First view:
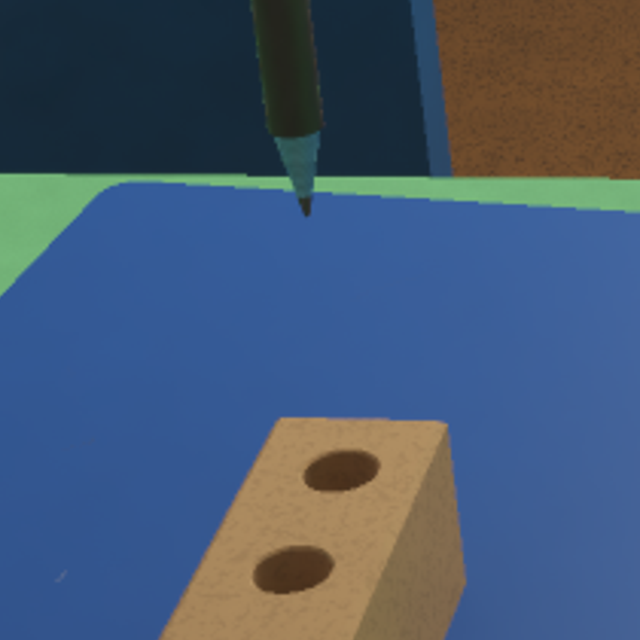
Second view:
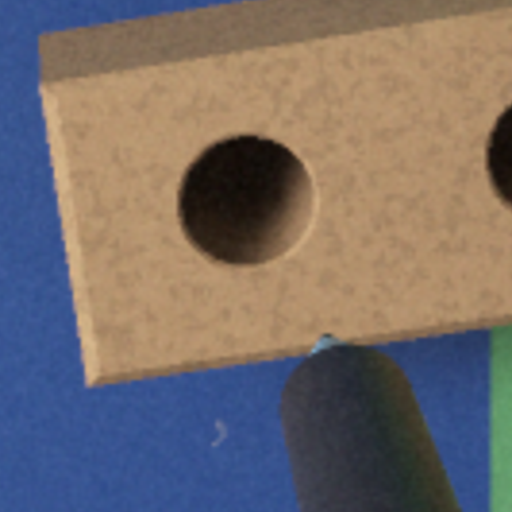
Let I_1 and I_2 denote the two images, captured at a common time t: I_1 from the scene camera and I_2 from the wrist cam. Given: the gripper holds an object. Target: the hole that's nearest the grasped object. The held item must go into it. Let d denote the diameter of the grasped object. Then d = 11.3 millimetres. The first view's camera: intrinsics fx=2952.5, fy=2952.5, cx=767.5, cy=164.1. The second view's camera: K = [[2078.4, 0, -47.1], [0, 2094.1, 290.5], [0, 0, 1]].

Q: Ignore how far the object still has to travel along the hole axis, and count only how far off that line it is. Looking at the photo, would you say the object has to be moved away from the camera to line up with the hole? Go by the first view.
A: Yes

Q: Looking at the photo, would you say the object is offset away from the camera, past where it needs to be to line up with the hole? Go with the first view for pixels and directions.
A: No

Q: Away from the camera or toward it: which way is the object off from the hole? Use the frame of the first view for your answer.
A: toward

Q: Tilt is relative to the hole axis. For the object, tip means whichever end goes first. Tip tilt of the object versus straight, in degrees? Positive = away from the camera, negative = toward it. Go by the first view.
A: -3°
